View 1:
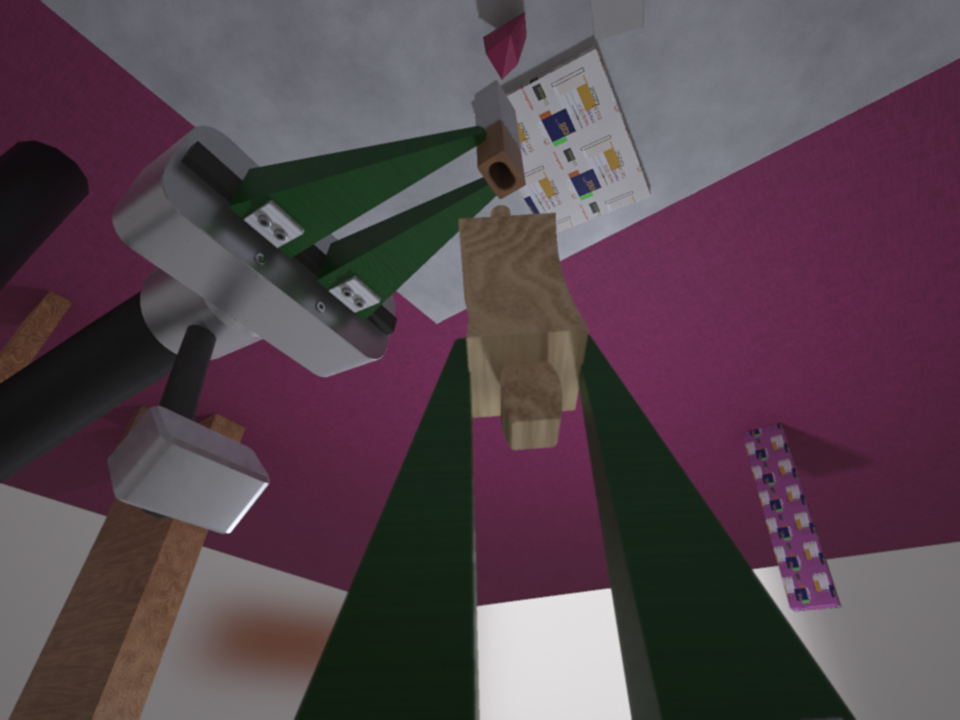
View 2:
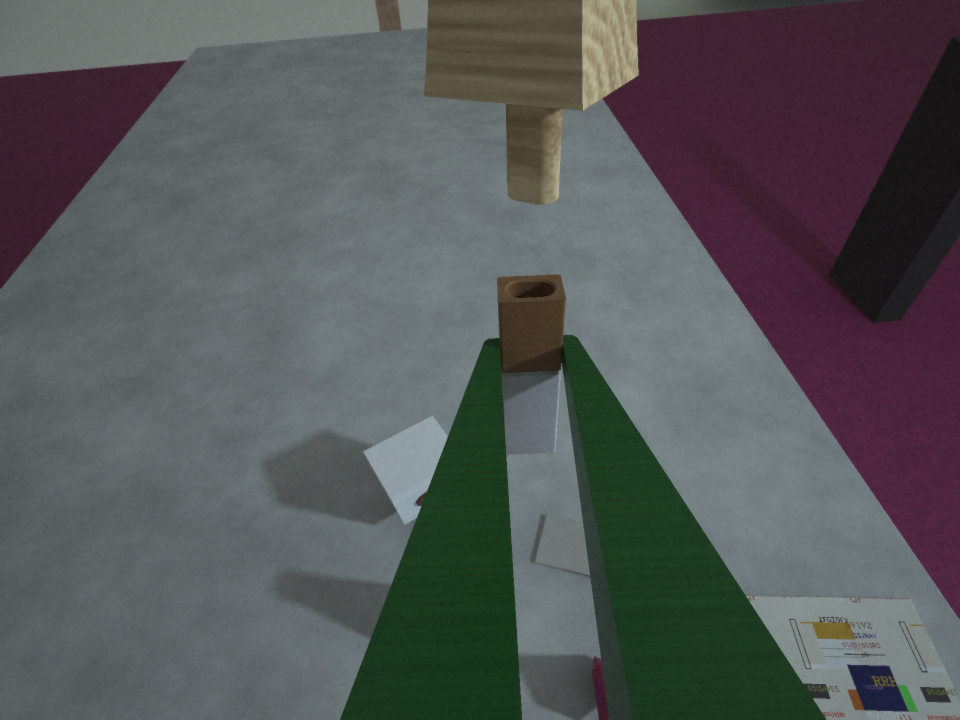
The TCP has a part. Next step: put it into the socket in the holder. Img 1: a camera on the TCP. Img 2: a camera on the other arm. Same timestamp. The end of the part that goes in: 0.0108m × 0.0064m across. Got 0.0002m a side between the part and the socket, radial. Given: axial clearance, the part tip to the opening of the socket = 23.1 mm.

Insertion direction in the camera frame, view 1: [-0.03, -0.77, 0.64]
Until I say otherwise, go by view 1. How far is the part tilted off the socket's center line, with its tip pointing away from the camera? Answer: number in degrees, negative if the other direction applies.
1
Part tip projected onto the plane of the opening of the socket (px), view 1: (497, 178)
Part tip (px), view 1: (500, 219)
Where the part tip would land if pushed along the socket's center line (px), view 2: (531, 292)
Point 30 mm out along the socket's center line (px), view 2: (532, 159)
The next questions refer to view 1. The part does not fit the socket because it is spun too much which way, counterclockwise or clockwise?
clockwise
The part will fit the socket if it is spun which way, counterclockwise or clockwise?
counterclockwise
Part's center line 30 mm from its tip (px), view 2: (534, 23)
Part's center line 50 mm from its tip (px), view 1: (518, 330)
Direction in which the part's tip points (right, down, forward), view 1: [-0.07, -0.75, 0.66]
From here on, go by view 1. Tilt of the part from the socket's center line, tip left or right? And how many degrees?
Left, 2 degrees
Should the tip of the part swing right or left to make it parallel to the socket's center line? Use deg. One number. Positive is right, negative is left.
2
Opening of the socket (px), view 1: (501, 176)
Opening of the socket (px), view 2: (530, 288)
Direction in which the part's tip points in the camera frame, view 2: [0.05, 0.78, 0.62]
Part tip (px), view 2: (532, 197)
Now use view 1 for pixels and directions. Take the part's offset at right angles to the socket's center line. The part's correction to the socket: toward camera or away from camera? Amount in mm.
Toward camera, 1 mm.
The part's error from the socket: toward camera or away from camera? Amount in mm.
Away from camera, 1 mm.
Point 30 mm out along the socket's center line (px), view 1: (506, 229)
